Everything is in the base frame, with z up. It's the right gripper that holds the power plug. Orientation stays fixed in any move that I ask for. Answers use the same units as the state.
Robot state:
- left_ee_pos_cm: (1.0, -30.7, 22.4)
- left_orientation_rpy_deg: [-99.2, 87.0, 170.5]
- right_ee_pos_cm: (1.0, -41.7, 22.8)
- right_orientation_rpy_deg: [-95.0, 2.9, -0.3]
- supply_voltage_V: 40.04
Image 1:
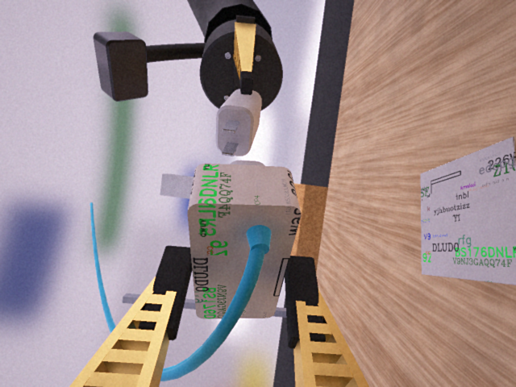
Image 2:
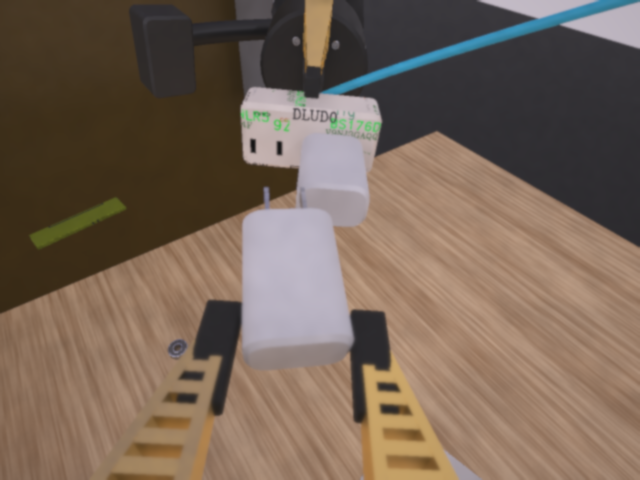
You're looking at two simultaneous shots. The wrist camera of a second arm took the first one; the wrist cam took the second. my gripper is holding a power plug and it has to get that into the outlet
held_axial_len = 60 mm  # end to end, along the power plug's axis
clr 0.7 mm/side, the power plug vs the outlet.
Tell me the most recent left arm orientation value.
[-99.2, 87.0, 170.5]
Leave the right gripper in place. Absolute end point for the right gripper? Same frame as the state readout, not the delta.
(1.0, -41.7, 22.8)
